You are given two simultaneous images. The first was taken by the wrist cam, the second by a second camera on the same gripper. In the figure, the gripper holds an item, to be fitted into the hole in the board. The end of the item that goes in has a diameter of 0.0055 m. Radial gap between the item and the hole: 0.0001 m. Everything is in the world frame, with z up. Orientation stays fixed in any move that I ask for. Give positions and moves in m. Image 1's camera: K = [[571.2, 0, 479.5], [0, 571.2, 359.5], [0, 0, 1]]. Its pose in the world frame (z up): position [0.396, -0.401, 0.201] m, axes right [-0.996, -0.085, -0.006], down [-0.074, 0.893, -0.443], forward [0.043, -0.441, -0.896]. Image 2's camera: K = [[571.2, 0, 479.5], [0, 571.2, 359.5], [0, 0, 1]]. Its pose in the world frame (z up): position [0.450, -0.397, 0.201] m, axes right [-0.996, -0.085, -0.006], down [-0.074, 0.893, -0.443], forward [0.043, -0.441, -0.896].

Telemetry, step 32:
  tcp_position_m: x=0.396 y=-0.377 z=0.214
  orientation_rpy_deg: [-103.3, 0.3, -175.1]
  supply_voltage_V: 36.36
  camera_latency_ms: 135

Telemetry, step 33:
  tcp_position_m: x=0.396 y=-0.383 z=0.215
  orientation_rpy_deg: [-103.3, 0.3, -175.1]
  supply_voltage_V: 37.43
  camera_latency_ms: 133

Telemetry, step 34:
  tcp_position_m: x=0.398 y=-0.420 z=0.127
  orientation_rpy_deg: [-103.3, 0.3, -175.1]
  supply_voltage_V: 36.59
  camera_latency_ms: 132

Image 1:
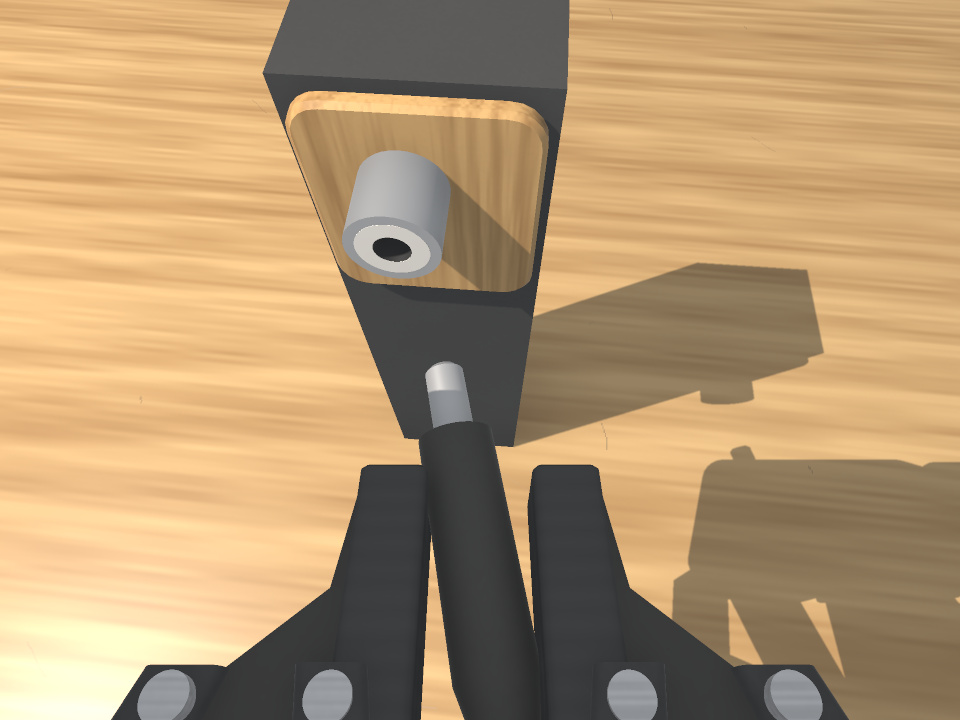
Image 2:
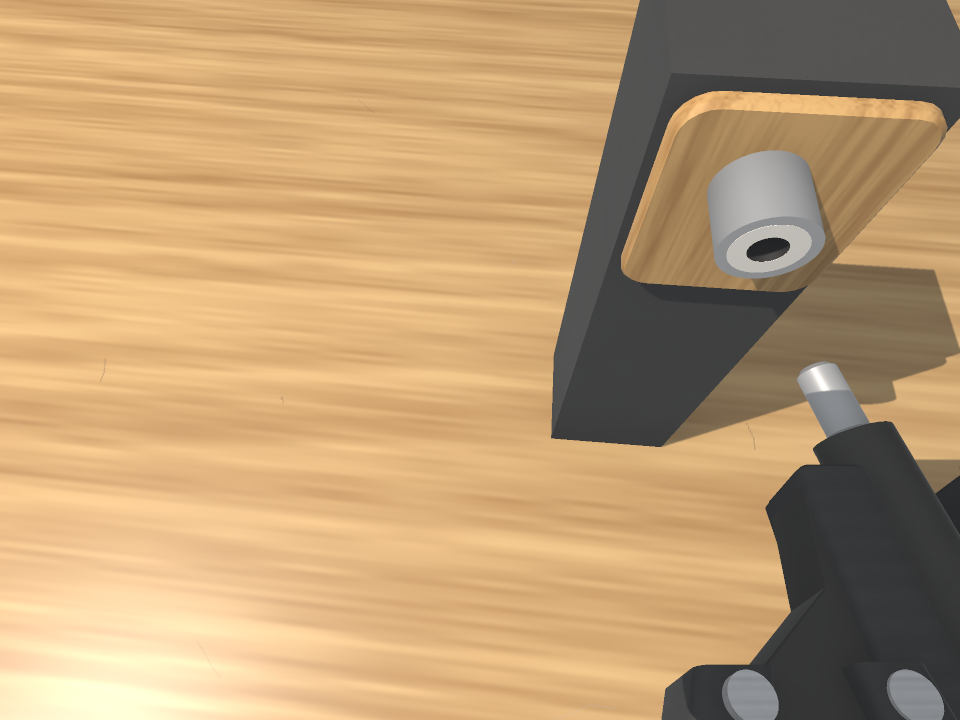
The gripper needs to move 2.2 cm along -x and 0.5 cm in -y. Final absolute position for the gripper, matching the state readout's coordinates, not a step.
x=0.376 y=-0.425 z=0.127
